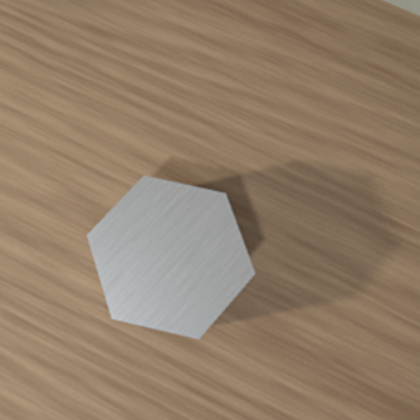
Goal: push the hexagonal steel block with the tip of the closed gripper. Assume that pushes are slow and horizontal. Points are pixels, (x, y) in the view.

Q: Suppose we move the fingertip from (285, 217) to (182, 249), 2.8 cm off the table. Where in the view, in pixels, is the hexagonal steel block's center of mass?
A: (164, 259)

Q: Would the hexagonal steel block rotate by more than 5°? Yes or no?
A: No
